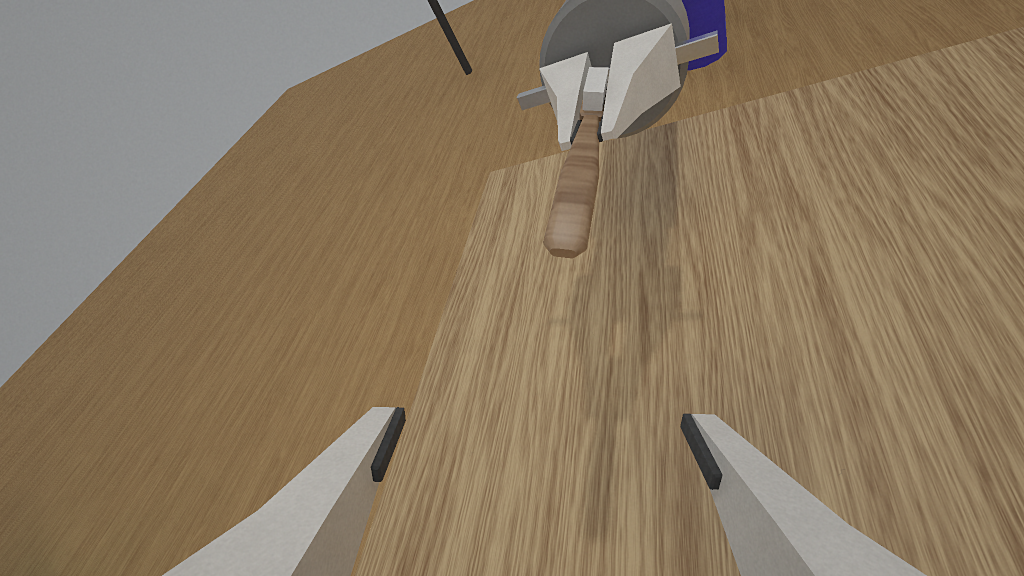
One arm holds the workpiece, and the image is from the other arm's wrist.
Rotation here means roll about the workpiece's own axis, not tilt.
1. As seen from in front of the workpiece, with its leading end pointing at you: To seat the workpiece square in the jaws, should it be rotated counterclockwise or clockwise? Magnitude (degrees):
counterclockwise, 20°
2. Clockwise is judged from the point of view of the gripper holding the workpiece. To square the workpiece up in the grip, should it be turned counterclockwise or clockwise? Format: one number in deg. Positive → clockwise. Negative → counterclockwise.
+20
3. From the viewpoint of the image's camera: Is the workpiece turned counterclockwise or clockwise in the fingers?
clockwise
